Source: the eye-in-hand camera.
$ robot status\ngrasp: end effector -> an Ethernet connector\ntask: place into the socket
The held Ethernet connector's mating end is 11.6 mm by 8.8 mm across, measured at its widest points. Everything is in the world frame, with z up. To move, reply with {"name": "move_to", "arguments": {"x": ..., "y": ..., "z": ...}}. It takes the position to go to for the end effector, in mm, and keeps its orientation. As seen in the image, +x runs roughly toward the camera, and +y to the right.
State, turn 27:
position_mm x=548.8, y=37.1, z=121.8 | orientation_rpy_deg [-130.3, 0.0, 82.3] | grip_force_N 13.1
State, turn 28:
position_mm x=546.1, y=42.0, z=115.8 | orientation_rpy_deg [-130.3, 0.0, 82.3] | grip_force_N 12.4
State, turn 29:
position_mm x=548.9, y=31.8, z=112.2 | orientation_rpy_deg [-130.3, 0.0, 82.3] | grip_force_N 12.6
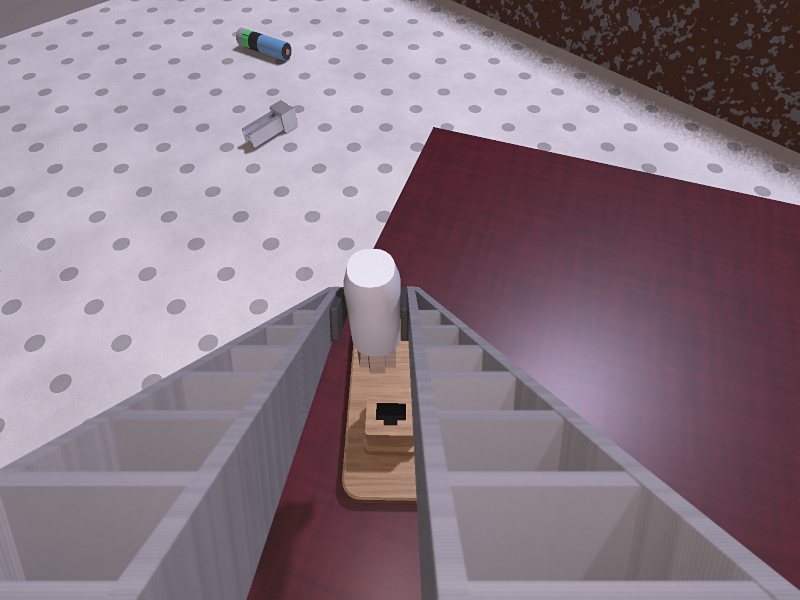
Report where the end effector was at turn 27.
x=548.8, y=37.1, z=121.8
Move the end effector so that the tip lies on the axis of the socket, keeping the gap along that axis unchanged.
{"name": "move_to", "arguments": {"x": 549.5, "y": 35.3, "z": 112.2}}
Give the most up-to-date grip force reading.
12.6 N
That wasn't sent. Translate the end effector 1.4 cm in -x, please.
{"name": "move_to", "arguments": {"x": 534.9, "y": 31.8, "z": 112.2}}
